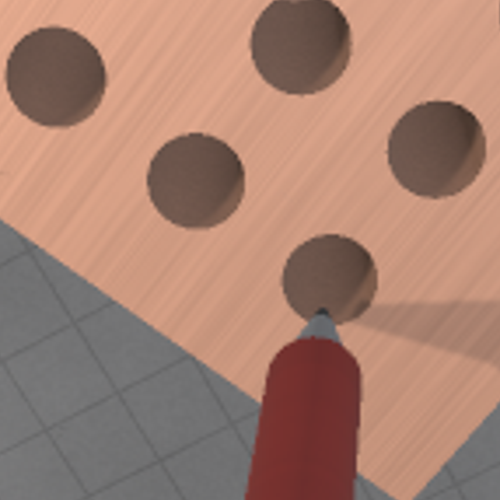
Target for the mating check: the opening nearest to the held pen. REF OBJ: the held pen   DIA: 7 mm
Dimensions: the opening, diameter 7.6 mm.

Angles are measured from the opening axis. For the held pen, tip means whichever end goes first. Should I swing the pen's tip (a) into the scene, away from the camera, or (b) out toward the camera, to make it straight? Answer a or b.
b

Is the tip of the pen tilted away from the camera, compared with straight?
Yes

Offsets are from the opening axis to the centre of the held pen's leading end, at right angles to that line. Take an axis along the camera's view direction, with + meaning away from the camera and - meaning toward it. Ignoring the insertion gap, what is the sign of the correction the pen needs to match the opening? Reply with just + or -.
-

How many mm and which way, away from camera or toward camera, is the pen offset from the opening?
2.4 mm away from the camera.

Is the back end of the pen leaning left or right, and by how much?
Left, 4°

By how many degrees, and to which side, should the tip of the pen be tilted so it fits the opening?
4° to the left

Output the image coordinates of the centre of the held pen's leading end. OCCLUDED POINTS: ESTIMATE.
(323, 311)

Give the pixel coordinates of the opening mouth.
(329, 280)

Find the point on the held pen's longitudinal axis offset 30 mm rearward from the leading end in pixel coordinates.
(304, 462)

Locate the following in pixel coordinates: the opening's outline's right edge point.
(377, 276)

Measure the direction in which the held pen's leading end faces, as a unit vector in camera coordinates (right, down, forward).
[0.07, -0.49, 0.87]

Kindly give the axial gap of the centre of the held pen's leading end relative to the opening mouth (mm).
0.2 mm

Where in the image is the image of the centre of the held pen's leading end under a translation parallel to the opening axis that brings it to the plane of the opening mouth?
(323, 310)

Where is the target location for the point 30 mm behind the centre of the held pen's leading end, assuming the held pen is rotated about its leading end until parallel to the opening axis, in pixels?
(334, 472)
